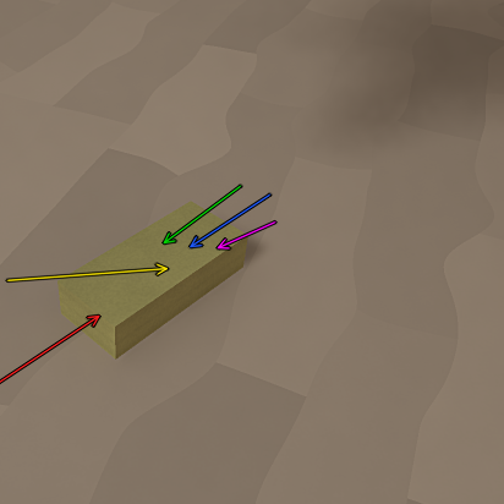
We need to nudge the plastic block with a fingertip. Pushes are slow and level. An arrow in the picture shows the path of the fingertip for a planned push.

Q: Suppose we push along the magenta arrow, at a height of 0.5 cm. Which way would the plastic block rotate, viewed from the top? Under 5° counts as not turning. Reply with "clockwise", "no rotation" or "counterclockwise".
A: no rotation
